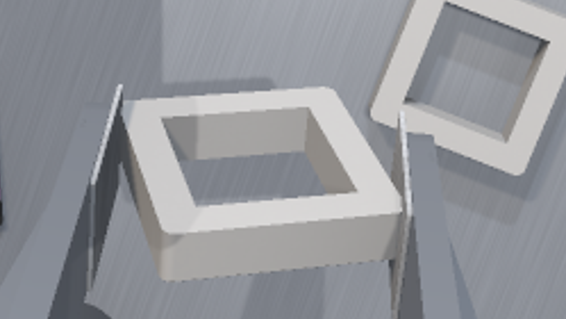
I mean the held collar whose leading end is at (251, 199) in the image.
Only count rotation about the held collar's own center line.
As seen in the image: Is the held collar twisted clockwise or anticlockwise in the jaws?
anticlockwise
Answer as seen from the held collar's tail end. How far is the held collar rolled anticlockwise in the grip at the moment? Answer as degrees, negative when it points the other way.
18
